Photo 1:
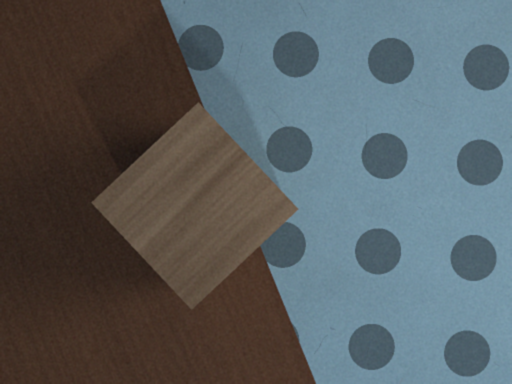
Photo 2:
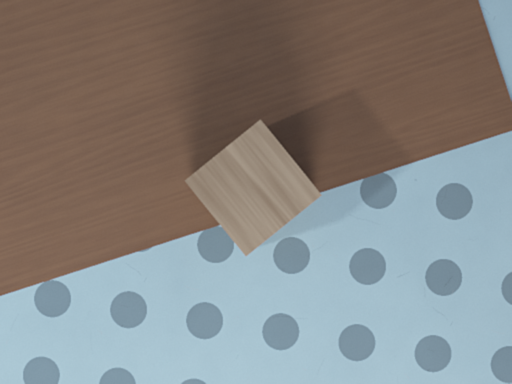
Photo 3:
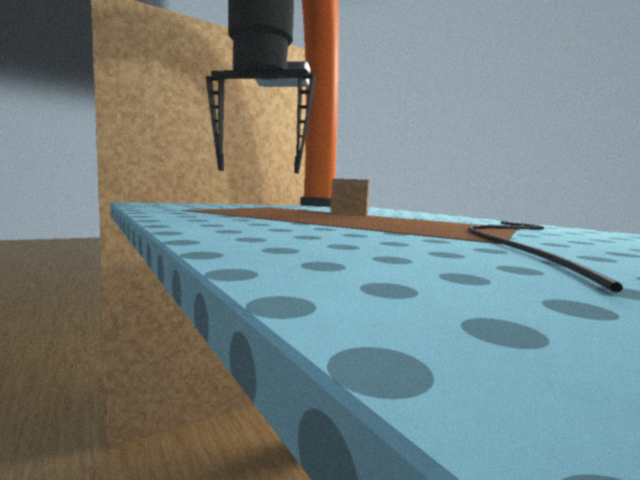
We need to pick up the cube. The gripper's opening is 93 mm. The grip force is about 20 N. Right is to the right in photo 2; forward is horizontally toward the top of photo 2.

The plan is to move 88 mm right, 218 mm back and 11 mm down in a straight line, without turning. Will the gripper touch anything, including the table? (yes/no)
yes
